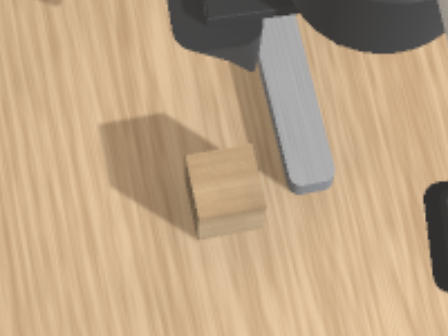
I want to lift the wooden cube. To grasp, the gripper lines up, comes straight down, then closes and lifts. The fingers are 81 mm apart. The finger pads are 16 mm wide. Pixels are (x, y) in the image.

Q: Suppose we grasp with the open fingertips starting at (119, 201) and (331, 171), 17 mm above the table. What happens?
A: It's held firmly, and lifts cleanly.
